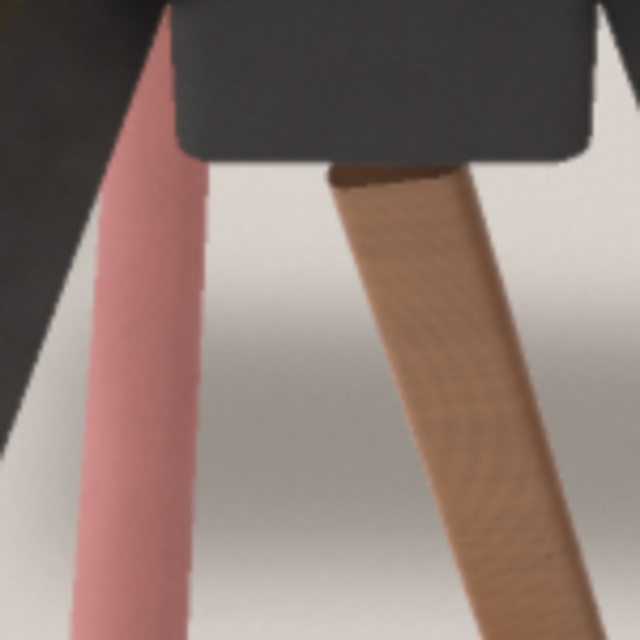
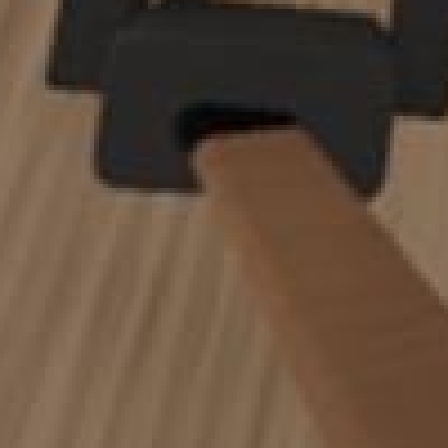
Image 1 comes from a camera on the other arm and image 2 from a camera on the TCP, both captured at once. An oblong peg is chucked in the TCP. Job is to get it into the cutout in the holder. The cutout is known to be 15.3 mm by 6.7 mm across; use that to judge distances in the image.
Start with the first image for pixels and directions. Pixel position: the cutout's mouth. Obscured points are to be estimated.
(370, 86)

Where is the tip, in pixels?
(395, 165)

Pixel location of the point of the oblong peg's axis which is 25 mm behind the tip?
(457, 363)

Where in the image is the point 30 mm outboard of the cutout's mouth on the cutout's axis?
(371, 342)

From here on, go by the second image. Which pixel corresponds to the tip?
(253, 153)

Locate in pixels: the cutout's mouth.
(238, 133)

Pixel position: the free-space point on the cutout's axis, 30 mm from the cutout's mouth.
(214, 214)

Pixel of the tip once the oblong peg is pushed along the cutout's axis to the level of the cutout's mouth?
(257, 133)

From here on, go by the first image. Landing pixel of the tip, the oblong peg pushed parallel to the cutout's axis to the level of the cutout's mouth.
(395, 87)

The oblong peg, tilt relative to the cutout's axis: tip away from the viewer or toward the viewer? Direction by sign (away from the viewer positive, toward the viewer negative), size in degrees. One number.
-1

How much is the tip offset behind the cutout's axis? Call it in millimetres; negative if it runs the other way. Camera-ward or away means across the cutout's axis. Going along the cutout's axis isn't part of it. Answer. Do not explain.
0

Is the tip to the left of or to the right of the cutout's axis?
Right

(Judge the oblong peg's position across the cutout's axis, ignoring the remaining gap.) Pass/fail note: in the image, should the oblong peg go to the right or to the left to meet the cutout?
To the left

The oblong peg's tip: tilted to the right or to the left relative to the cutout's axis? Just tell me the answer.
Left

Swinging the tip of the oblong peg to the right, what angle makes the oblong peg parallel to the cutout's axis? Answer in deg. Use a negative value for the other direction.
14

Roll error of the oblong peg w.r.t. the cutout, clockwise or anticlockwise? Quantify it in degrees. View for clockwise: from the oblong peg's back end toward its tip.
7 degrees anticlockwise

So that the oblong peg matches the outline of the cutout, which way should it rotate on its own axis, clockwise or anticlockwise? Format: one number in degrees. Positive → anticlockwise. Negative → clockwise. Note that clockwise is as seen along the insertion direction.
-7
